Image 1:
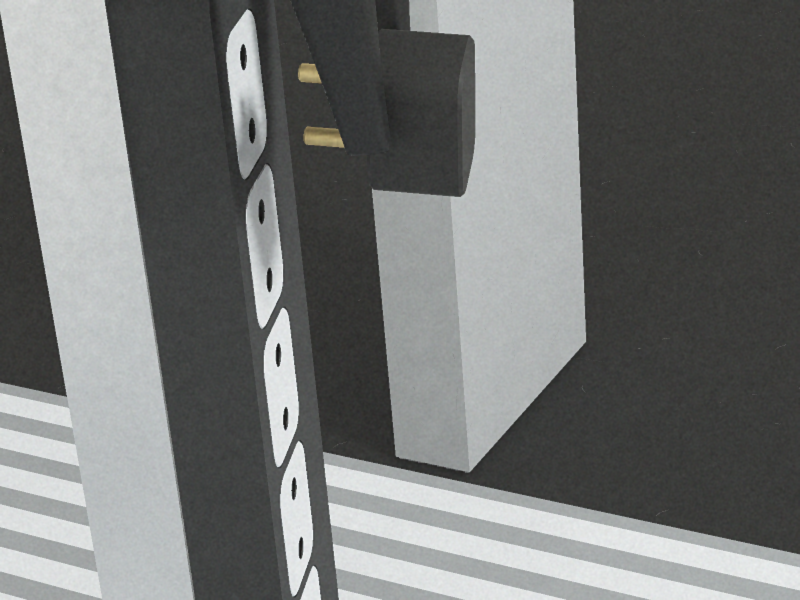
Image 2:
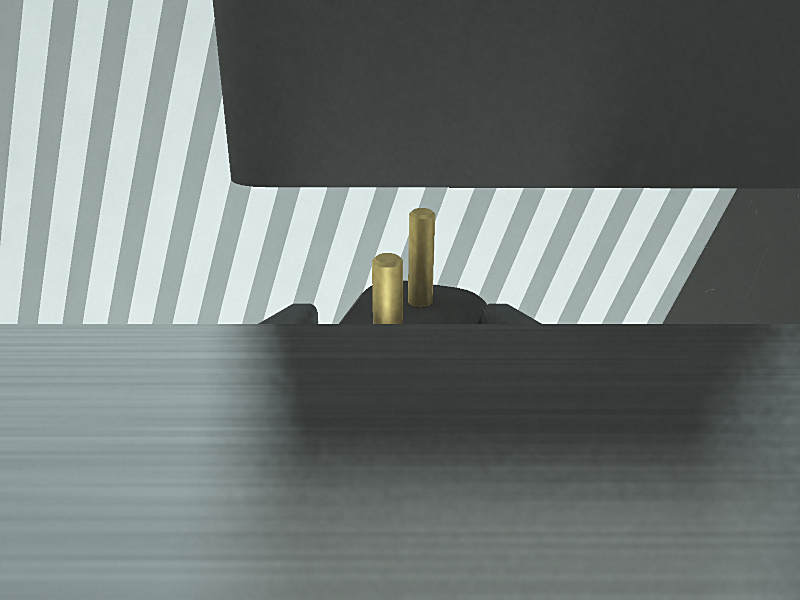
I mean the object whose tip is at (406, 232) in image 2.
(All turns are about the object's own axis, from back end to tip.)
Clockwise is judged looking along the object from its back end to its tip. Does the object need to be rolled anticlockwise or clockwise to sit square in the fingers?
clockwise
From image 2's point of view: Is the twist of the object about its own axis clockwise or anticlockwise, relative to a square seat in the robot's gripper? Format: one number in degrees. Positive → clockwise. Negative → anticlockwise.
+17
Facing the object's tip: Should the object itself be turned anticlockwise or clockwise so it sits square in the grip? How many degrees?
anticlockwise, 17°
